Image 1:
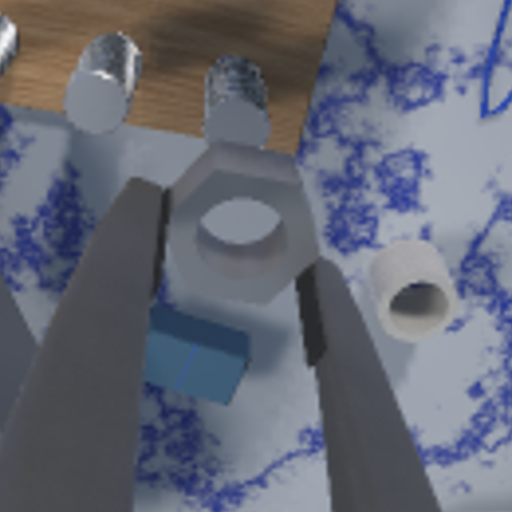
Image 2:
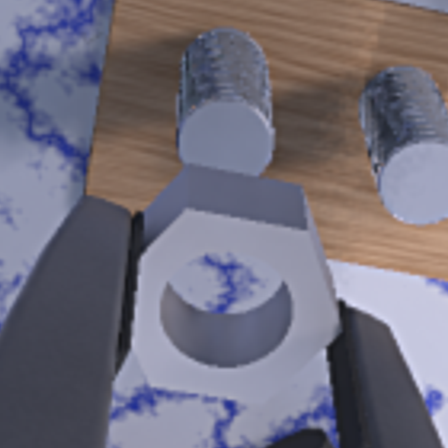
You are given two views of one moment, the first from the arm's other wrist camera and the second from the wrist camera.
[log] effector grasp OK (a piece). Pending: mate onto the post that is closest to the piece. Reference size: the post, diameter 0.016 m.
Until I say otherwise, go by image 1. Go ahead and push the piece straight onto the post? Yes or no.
Yes. It's lined up and straight, so push it straight on.
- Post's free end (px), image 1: (236, 130)
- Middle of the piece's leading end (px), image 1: (240, 206)
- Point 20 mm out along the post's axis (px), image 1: (238, 165)
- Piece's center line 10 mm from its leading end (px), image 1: (241, 230)
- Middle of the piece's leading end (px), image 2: (225, 260)
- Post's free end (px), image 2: (225, 144)
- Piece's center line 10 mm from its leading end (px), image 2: (226, 297)
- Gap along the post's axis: 39 mm
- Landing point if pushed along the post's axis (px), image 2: (225, 144)
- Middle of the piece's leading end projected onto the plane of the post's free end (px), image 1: (236, 130)
